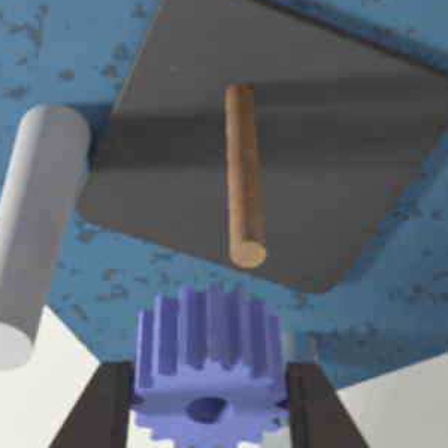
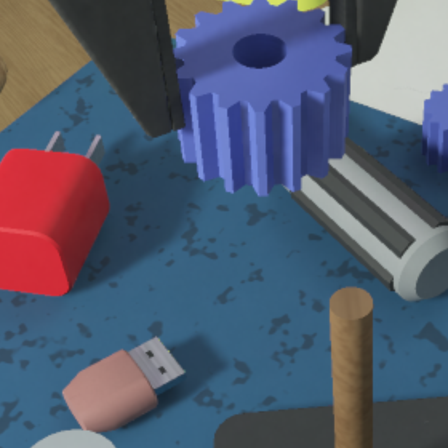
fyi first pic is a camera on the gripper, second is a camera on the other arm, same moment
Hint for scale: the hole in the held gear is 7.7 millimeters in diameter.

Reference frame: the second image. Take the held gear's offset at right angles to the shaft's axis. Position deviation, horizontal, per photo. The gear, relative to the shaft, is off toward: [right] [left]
Left
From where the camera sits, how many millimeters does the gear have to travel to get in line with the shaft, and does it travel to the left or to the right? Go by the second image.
12 mm, to the right
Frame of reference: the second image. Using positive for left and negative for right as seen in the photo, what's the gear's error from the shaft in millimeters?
+12 mm
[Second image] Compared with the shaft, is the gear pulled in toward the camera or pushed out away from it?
Pushed out
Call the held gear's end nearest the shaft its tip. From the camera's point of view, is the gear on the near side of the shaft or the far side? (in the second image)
The far side.
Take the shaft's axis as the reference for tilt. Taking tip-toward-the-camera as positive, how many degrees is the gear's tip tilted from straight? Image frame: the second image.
-3.3 degrees
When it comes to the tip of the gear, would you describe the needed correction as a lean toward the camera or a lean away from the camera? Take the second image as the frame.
Toward
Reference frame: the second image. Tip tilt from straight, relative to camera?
3.3° away from the camera.
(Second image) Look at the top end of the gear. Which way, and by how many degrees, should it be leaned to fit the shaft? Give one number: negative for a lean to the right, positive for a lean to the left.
+2.5°
